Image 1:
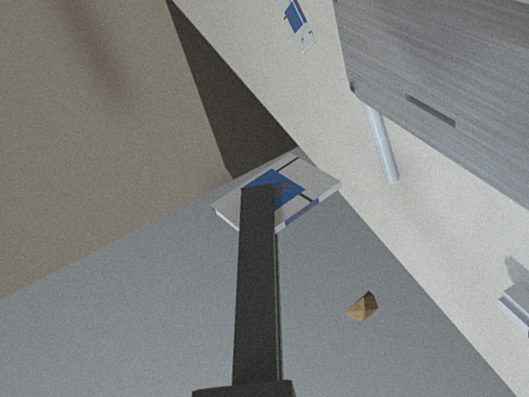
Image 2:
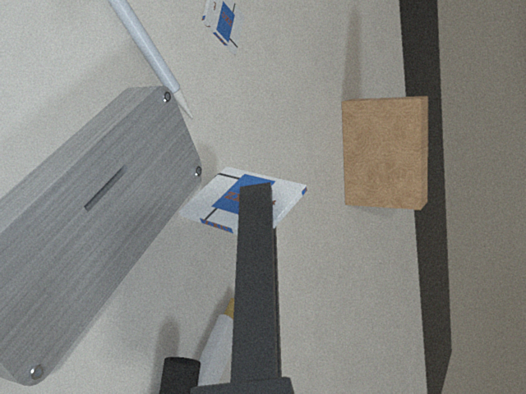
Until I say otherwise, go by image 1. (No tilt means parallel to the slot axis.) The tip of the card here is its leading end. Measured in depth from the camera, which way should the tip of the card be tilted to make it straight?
Toward the camera
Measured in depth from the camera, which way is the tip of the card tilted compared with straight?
Away from the camera
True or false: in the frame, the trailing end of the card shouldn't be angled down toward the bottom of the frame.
True
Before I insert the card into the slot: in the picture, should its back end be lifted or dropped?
Lifted
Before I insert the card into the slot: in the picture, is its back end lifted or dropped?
Dropped
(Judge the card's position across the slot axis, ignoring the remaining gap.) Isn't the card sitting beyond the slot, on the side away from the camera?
Yes
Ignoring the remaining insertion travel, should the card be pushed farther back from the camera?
No.
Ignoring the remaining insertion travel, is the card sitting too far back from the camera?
Yes.
